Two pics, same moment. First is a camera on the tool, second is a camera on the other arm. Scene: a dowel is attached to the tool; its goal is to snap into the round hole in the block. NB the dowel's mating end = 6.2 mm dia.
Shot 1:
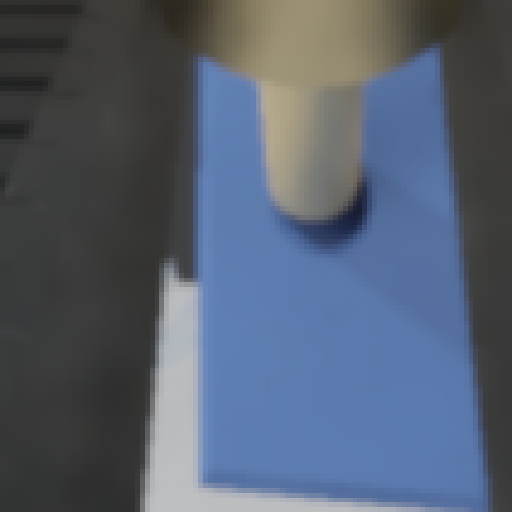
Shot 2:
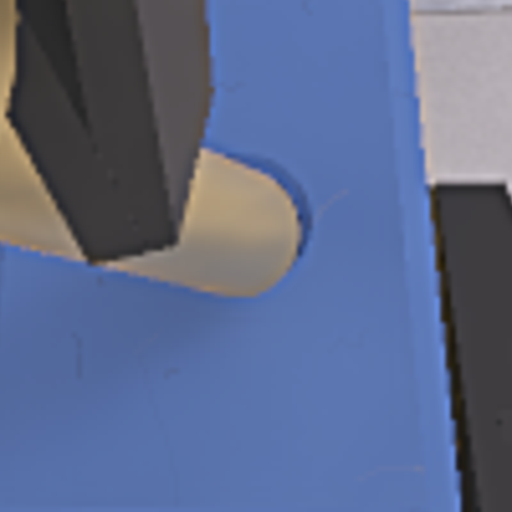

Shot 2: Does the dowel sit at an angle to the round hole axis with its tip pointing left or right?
right

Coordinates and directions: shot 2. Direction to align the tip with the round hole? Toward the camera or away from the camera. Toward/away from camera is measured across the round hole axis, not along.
away

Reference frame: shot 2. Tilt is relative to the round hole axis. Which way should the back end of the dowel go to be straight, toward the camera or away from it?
Away from the camera, by 23°.

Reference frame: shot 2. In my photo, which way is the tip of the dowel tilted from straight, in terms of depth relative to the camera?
Away from the camera
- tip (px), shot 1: (313, 176)
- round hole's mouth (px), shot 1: (323, 200)
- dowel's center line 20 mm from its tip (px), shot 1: (312, 81)
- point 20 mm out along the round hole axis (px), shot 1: (199, 230)
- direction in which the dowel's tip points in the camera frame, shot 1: [-0.01, 0.36, 0.93]
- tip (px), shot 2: (240, 233)
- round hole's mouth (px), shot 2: (238, 217)
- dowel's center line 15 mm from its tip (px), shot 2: (128, 195)
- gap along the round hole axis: 2 mm
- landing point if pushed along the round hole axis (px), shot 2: (240, 249)
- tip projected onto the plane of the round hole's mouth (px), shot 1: (322, 175)

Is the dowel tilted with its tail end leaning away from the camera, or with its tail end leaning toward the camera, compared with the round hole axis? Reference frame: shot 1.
toward

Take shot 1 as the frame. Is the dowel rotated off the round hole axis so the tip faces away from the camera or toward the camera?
away
